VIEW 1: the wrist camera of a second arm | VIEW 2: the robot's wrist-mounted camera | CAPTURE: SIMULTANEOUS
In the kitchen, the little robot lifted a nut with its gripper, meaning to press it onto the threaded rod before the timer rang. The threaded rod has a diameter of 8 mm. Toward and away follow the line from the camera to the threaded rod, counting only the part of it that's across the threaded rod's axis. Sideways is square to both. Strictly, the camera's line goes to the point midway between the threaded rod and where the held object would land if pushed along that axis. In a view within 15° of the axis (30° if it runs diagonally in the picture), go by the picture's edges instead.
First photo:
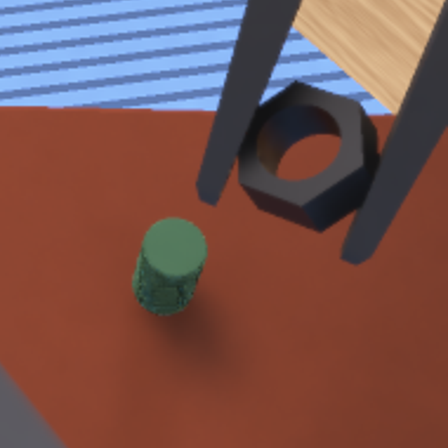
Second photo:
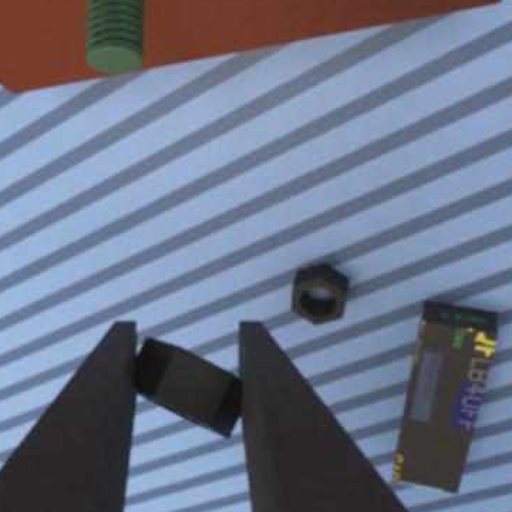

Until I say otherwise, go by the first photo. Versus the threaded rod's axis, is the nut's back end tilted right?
No
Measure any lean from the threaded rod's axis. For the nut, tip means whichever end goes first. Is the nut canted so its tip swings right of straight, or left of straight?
Right
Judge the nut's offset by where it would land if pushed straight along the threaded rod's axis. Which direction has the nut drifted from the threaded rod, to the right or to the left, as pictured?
It has drifted to the right.
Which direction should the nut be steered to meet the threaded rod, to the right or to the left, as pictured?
It should be steered to the left.
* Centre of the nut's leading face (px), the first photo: (318, 171)
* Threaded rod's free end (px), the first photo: (175, 247)
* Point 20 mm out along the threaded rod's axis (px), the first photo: (191, 197)
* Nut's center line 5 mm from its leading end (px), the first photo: (303, 150)
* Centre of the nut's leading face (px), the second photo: (200, 362)
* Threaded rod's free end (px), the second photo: (114, 62)
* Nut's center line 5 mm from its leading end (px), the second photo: (182, 398)
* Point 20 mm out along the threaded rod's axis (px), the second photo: (112, 203)
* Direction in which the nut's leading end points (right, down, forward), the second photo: [0.45, -0.88, 0.19]
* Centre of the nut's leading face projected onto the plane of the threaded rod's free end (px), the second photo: (199, 58)
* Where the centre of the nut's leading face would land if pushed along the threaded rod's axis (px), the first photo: (267, 277)
